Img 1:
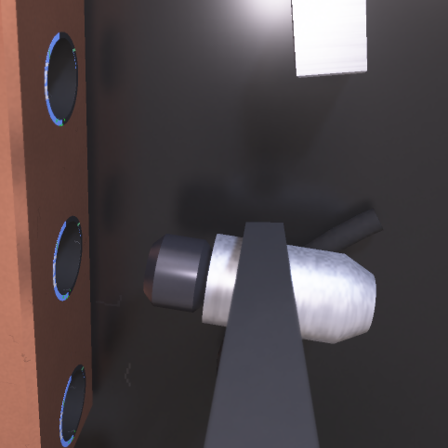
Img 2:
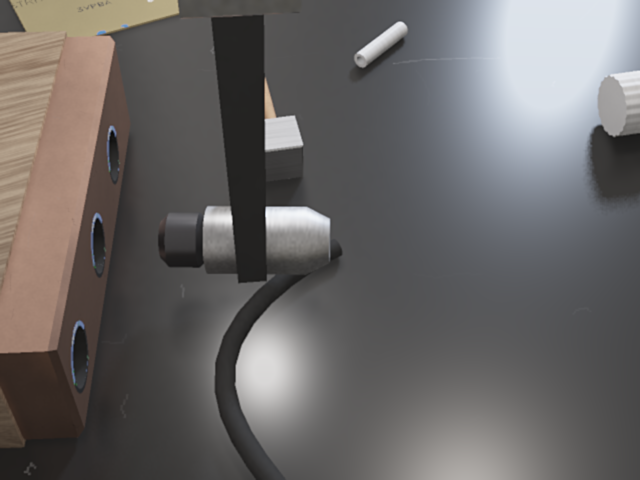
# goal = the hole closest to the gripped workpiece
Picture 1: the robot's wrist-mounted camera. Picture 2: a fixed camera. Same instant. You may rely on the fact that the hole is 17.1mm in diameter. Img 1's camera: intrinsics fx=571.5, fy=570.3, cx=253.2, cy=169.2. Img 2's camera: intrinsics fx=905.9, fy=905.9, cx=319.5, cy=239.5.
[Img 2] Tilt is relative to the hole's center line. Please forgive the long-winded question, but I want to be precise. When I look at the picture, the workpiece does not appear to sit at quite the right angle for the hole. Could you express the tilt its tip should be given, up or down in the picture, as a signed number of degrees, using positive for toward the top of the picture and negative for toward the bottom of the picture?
-2°

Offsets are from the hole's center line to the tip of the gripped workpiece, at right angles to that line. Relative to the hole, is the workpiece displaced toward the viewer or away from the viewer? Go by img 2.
Toward the viewer

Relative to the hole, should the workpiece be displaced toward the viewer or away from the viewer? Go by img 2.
Away from the viewer

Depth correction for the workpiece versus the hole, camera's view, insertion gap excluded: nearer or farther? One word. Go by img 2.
farther

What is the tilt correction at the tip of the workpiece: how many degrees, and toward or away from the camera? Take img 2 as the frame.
4° toward the camera

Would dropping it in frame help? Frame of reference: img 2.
Yes

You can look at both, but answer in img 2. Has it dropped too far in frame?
No

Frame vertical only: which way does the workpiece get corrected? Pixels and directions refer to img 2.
Toward the bottom
